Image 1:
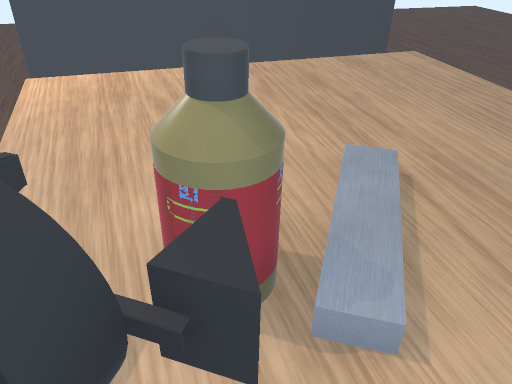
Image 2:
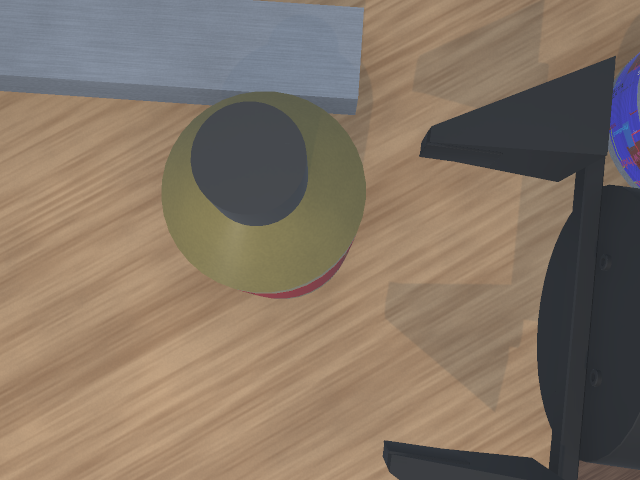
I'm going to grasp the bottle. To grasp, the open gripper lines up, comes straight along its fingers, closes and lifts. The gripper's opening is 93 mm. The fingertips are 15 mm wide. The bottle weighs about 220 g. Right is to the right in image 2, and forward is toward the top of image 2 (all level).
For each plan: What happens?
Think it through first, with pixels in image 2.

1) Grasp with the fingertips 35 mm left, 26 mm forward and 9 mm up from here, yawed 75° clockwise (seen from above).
Open fingertips: (139, 225) and (443, 190)
Their height above the table: 90 mm
Way in: clear.
The fingers overlap it by 25 mm from their tips.
Width at the pads: 59 mm
Once gripped, the pads press on it about 15° from head-on.
Weight: about 220 g
Center of mass: (273, 210)
The pads can hold that.
Answer: It's held firmly, and lifts cleanly.
